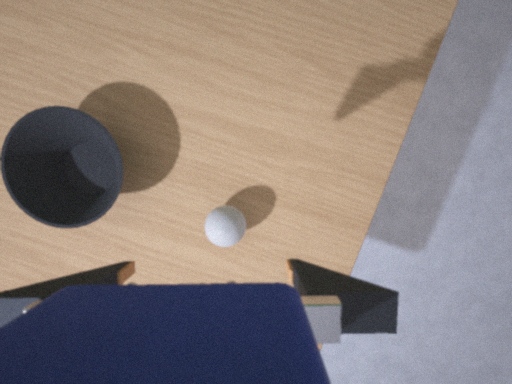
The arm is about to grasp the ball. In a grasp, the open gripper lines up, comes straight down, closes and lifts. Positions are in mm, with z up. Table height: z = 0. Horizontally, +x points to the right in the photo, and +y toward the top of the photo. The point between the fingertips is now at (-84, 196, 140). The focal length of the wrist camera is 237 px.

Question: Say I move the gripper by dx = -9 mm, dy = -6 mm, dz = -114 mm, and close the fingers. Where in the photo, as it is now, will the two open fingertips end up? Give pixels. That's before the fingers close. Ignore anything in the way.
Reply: (182, 226) and (263, 224)

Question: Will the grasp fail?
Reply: No

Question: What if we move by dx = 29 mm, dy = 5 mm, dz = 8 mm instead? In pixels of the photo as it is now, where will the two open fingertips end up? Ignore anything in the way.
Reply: (183, 264) and (343, 261)

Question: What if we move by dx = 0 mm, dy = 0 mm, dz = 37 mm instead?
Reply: (88, 305) and (298, 302)

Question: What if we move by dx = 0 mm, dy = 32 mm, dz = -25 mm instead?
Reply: (152, 202) and (281, 200)

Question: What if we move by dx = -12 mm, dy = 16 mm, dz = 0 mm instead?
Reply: (112, 239) and (264, 236)
